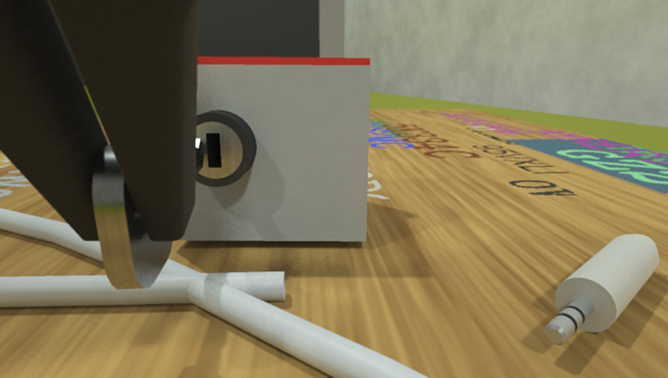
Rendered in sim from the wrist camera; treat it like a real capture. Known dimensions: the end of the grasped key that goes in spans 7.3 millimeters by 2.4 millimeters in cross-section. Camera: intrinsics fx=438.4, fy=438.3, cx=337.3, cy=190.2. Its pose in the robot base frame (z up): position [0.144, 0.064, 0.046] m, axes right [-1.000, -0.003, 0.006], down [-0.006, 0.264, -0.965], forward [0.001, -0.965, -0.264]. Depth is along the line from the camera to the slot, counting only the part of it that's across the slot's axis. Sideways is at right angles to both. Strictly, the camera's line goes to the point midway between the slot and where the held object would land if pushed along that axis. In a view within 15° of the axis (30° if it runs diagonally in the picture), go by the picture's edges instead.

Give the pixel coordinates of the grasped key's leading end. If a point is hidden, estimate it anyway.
[198, 148]

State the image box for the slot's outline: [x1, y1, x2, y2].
[205, 133, 222, 167]

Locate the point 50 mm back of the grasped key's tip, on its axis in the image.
[115, 234]

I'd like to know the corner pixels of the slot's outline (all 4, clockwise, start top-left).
[205, 133], [219, 133], [222, 167], [208, 167]

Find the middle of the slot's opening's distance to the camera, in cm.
10.5 cm

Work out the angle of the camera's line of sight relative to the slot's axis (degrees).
18.6°

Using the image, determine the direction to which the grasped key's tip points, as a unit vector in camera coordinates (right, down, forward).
[-0.10, -0.30, 0.95]

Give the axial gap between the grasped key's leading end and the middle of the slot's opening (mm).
1.3 mm

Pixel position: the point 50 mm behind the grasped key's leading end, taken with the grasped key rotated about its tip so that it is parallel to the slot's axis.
[68, 220]

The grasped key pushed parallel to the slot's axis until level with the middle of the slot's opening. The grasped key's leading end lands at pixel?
[200, 147]

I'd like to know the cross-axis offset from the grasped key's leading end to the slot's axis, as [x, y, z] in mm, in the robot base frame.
[-3.1, 0.0, -0.8]

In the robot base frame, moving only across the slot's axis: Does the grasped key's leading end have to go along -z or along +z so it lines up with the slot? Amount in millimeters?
-z, 0.8 mm

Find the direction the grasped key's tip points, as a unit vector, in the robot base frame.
[0.11, -0.99, 0.04]

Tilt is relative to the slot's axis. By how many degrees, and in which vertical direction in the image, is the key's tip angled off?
4.8° up

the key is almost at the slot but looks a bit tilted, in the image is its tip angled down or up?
its tip is angled up.

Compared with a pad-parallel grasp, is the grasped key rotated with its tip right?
no

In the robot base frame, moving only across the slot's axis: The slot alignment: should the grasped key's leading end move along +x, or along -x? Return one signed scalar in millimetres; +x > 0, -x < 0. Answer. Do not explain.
-3.1

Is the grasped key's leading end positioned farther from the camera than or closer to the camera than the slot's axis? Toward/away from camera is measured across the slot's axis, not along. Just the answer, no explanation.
farther

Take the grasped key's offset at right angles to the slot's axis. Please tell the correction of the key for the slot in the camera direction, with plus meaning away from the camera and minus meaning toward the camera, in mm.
-2.3 mm

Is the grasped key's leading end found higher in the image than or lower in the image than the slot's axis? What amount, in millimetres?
higher, 2.2 mm

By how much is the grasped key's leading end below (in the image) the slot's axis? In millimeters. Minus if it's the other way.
-2.2

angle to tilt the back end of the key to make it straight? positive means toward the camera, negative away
-4.1°

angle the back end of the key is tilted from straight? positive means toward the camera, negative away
+4.1°

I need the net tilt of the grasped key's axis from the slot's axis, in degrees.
6.3°
